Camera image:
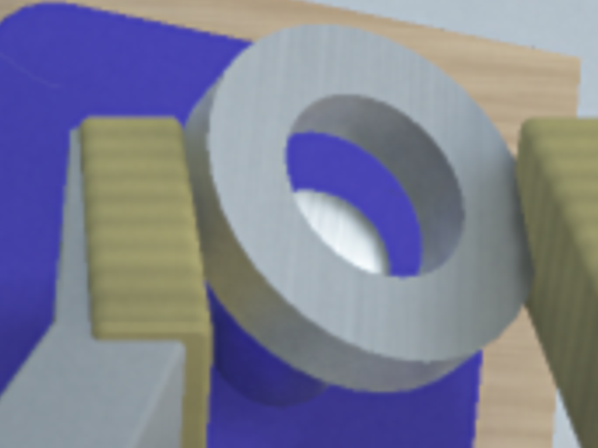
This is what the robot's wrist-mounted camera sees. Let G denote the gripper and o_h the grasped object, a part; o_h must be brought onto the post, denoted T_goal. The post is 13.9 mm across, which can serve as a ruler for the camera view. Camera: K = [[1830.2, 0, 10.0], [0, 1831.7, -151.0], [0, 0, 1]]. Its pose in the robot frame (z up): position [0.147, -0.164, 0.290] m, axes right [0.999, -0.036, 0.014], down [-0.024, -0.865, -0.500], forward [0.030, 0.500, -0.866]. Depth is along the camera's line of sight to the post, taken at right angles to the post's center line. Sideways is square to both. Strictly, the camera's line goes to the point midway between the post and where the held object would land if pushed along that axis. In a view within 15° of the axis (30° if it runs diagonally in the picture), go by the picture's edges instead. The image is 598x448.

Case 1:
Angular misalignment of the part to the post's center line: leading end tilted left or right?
left
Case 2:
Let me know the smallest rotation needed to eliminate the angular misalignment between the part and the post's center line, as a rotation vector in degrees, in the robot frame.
[8, -20, 0]
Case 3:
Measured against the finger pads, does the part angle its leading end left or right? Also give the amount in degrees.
left, 21 deg
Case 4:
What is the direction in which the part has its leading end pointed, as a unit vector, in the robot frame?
[-0.35, -0.13, -0.93]
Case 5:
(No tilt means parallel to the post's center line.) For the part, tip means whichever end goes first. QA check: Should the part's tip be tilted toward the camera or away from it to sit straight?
The tip should be tilted 18° away from the camera.
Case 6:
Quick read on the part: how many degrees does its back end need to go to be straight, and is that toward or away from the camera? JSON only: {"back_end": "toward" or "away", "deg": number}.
{"back_end": "toward", "deg": 18}
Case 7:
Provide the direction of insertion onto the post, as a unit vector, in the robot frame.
[0.00, 0.00, -1.00]
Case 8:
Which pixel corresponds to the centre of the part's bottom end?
(336,219)
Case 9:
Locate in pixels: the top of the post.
(313,265)
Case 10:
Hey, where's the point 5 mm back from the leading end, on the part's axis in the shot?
(365,192)
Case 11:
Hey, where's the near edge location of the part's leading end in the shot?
(278,359)
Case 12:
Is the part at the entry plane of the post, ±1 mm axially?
no
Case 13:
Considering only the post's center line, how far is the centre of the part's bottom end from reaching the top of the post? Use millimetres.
12.6 mm
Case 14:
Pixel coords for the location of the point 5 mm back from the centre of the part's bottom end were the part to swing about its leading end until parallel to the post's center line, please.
(346,199)
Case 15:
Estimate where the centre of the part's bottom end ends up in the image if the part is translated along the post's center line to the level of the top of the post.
(312,265)
